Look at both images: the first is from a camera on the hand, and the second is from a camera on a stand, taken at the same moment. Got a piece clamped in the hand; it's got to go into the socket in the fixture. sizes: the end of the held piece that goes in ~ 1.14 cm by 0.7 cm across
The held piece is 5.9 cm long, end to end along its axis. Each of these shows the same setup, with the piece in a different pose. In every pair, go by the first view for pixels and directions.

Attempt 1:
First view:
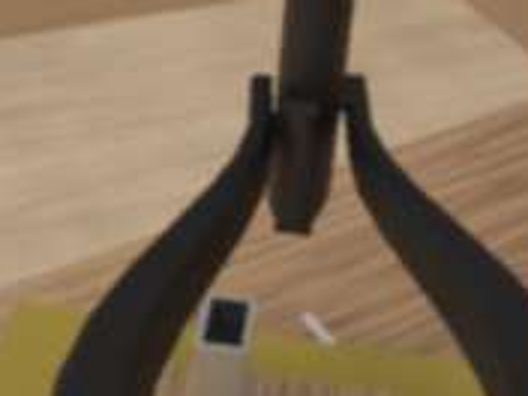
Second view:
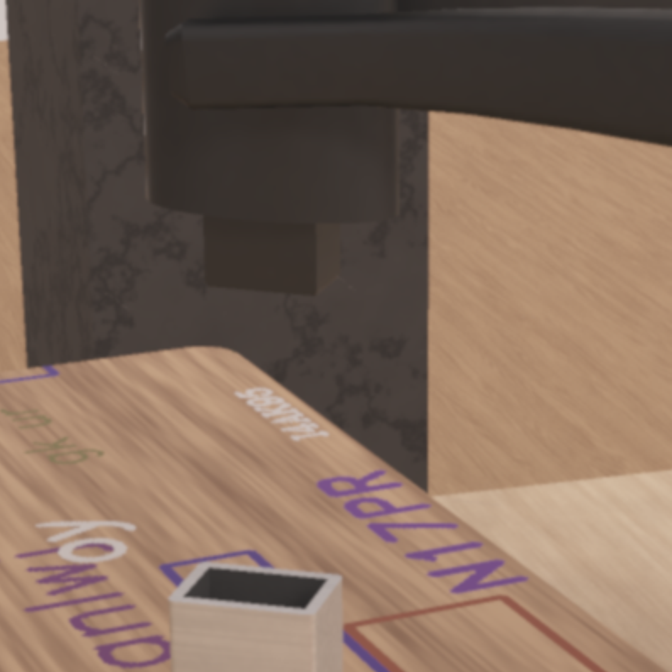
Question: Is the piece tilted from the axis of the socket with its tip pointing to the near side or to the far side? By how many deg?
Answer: 0°

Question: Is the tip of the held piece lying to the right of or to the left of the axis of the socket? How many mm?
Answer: 11.4 mm right

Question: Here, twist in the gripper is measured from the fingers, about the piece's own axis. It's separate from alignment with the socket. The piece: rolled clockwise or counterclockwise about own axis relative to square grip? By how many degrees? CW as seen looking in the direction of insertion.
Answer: 9° clockwise
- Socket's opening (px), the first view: (226, 321)
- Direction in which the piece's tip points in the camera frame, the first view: [-0.08, 0.87, 0.49]

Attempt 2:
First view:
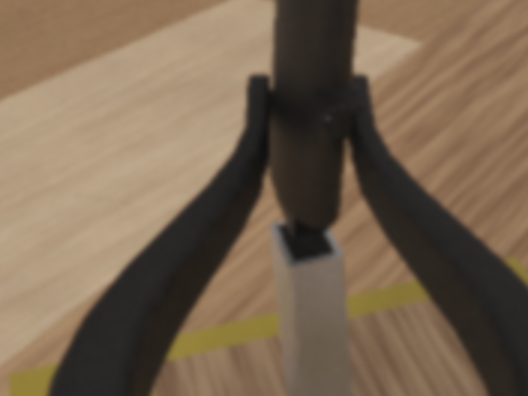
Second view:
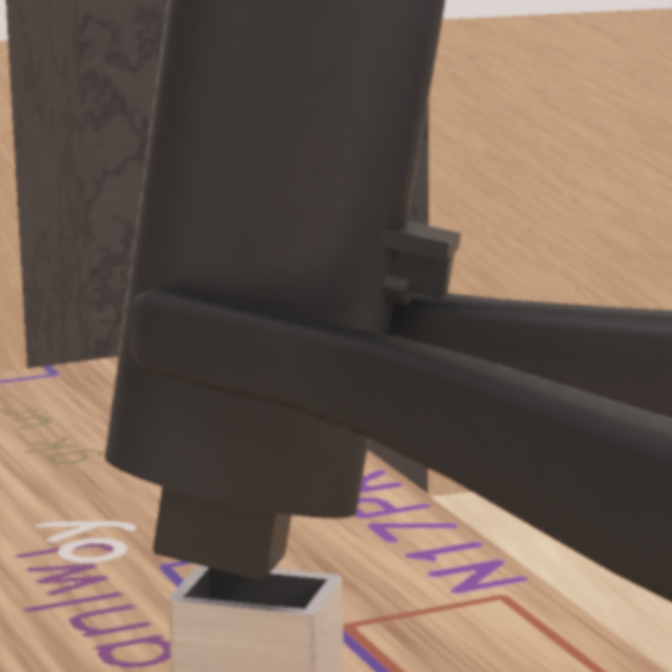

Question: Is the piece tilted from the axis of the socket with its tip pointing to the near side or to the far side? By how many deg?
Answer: 8° to the far side

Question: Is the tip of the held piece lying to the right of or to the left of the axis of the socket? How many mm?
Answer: 0.4 mm left

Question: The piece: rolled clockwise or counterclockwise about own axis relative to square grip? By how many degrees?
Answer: 16° counterclockwise
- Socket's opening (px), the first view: (305, 238)
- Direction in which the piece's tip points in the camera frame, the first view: [-0.04, 0.86, 0.50]

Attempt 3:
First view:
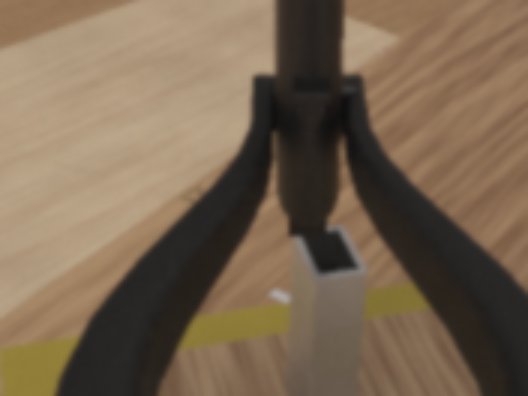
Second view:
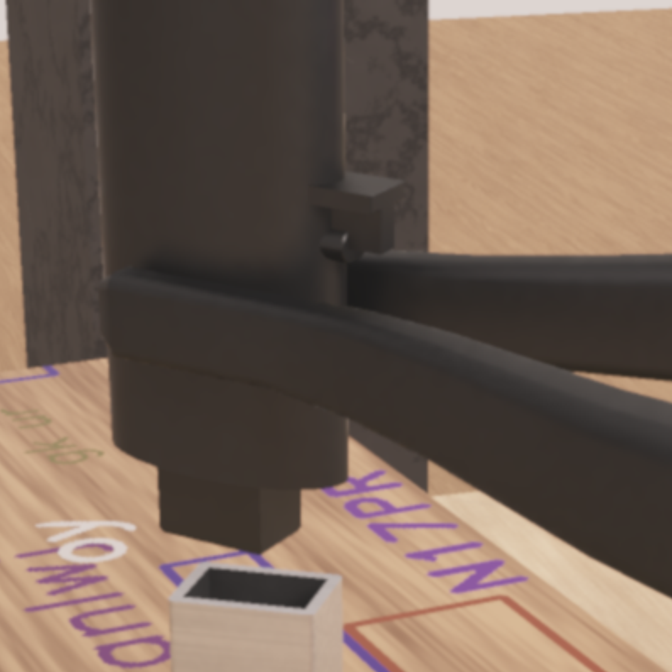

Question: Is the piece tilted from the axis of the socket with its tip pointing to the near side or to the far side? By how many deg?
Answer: 1° to the far side

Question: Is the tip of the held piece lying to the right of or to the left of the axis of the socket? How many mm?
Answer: 4.4 mm left

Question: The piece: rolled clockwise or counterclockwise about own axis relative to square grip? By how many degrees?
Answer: 0°
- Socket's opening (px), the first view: (329, 251)
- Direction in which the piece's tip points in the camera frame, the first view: [0.00, 0.90, 0.44]

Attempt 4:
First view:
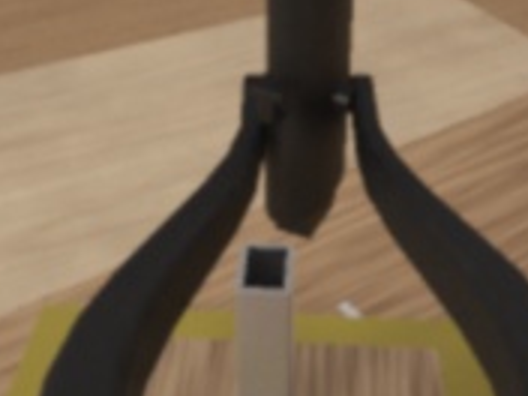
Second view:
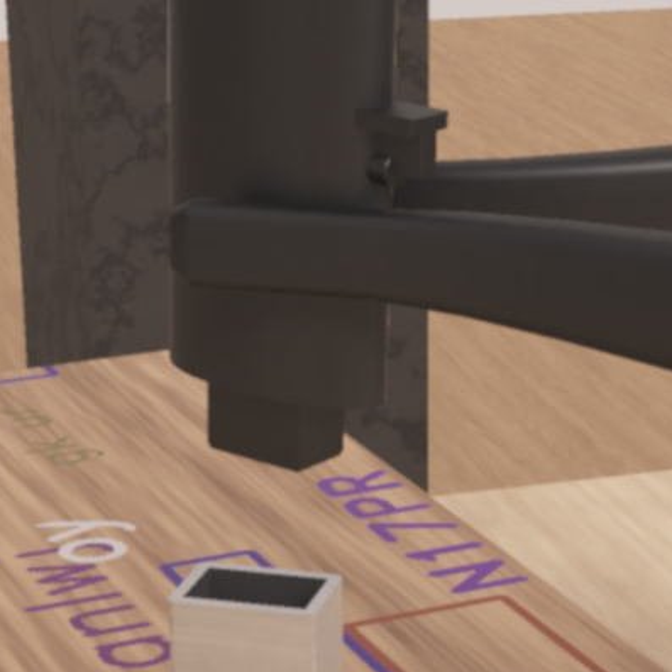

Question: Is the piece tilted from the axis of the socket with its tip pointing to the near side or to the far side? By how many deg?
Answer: 2° to the far side

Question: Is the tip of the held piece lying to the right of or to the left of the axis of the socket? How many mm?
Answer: 7.4 mm right

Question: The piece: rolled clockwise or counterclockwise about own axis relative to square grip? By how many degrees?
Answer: 25° clockwise
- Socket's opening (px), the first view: (265, 267)
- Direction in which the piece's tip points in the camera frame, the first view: [-0.01, 0.89, 0.45]

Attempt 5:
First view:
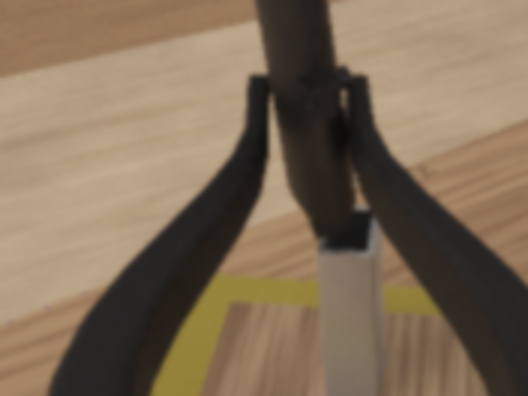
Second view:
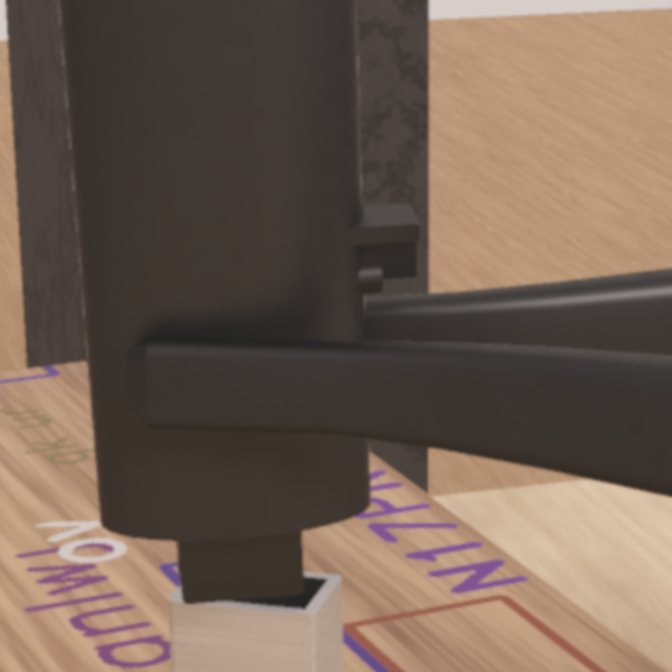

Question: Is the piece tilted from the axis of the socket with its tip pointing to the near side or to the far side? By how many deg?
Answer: 0°

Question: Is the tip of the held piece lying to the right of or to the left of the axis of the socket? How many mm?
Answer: 4.2 mm left

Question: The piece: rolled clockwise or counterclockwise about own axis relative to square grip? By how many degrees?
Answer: 13° counterclockwise
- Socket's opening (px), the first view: (349, 229)
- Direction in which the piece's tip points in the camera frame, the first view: [0.15, 0.90, 0.42]

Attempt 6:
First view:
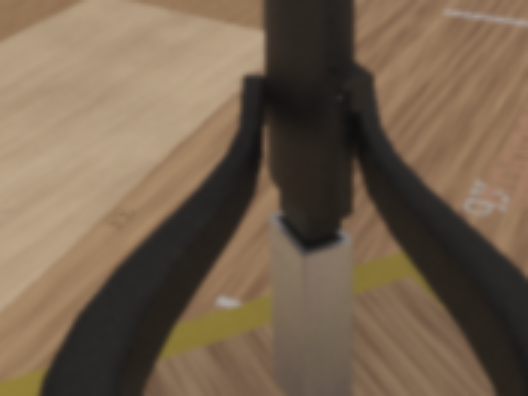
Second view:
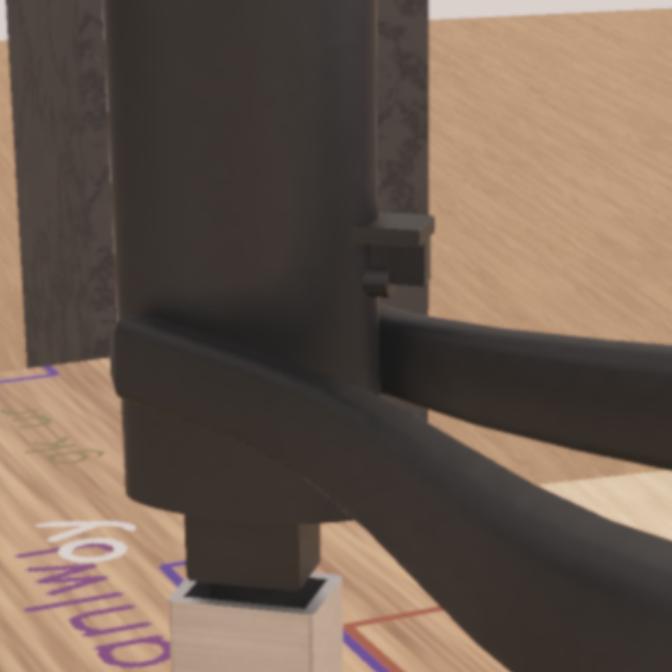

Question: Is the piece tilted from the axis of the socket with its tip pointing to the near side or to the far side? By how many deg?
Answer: 0°

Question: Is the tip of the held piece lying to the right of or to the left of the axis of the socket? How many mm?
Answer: 0.0 mm

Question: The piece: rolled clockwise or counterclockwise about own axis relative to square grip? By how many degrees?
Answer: 26° counterclockwise
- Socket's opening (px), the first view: (309, 228)
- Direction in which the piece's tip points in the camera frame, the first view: [0.02, 0.92, 0.39]
